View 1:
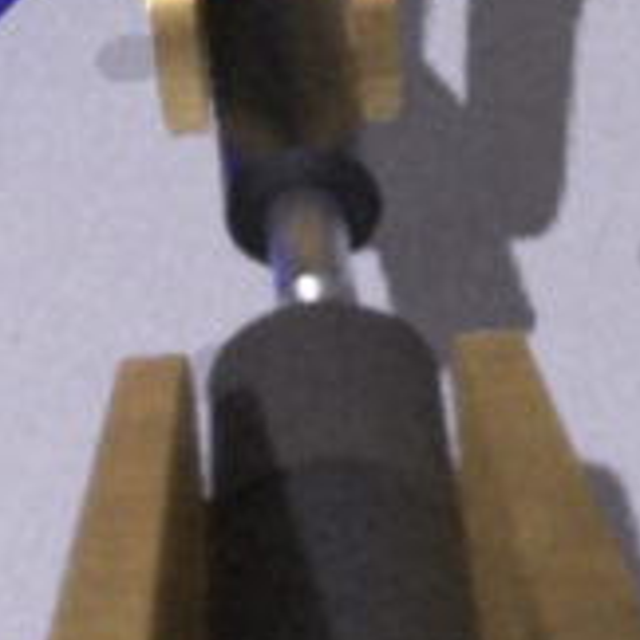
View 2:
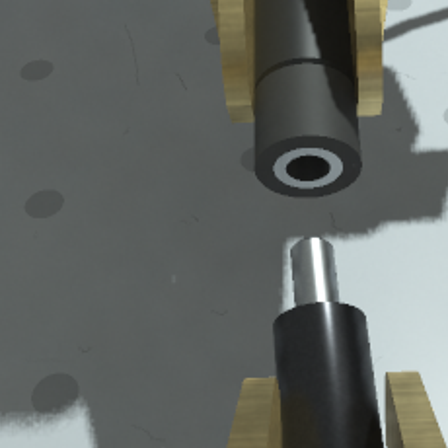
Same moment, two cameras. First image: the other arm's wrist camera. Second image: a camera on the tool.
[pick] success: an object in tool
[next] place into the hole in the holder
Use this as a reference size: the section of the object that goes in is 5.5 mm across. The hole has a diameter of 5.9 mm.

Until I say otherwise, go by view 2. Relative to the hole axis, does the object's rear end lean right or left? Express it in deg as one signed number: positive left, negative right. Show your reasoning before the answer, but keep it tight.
Tip at (311, 244)
20 mm back along its center line: (326, 396)
If it were straight, that would be at (318, 396)
The difference has a component of 8.8 px right
At about 8.81 px/mm, that's 8.8 / 8.81 = 1.0 mm
Its rear end leans asin(1.0 / 20) = 3° that way, so its tip points left
So: -3
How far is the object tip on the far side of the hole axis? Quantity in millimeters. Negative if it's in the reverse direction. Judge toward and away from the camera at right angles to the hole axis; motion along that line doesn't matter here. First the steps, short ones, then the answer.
View 2: tip at (311, 244), hole at (308, 168)
View 1: tip at (319, 317), hole at (323, 389)
Let g be the gap along the axis, d the offset away from view 2's camera, and s the offset to the right in view 2
s ≈ -0.1 mm
In view 2 it looks 9.7 mm out along the axis: 0.82 g + 0.58 d = 9.7
In view 1 it looks 4.5 mm out along the axis: 0.7 g - 0.71 d - 0.01 s = 4.5
Solving: g = 9.6 mm, d = 3.1 mm
So: 3.1
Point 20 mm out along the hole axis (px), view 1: (307, 181)
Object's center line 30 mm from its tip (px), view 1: (279, 59)
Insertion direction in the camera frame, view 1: [0.00, 0.48, -0.88]
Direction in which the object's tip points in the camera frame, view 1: [0.05, 0.48, -0.88]
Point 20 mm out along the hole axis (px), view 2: (314, 307)
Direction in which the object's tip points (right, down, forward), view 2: [-0.07, -0.79, 0.61]
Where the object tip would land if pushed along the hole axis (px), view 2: (308, 181)
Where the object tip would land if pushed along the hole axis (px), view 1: (328, 427)
